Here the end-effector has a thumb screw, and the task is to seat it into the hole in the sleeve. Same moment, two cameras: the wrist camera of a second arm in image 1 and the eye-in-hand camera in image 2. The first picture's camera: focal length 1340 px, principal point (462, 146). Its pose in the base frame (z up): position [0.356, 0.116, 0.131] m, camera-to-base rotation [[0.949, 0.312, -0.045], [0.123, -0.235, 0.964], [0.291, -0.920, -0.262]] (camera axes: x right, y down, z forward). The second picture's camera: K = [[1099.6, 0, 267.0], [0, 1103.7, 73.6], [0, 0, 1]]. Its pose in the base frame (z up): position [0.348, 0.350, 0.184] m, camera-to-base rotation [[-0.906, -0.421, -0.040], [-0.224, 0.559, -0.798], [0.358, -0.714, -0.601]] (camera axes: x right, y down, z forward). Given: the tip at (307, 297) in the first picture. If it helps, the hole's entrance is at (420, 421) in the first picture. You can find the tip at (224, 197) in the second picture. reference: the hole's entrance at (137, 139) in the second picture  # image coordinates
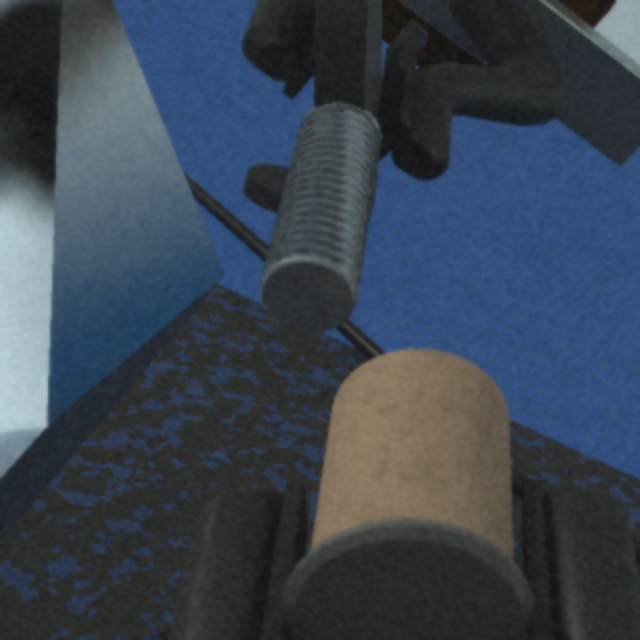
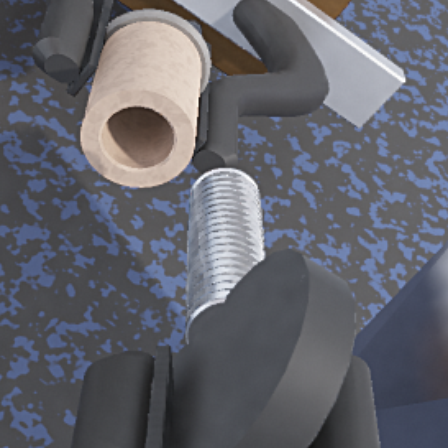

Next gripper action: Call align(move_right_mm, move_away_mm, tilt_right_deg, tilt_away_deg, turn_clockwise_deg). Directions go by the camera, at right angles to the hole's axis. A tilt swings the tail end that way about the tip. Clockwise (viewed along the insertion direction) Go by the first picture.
align(12.3, 4.4, -1, 5, 0)
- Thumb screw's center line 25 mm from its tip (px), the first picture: (335, 160)
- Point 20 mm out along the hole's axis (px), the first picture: (427, 300)
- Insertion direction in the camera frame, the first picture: [-0.01, 0.47, -0.89]
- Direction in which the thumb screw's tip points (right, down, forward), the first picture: [-0.03, 0.54, -0.84]
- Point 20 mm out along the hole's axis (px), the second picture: (123, 219)
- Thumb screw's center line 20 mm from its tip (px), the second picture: (226, 280)
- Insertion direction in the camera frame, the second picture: [-0.01, -0.47, 0.88]
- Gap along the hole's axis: 11 mm
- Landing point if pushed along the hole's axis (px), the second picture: (226, 153)
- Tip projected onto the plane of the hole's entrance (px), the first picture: (293, 368)
